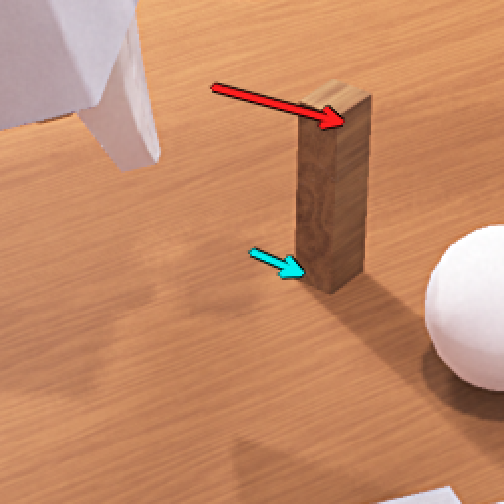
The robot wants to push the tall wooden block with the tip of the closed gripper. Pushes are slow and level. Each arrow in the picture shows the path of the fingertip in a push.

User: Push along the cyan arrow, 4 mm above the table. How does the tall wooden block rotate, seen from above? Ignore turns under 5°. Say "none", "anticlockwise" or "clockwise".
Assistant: anticlockwise
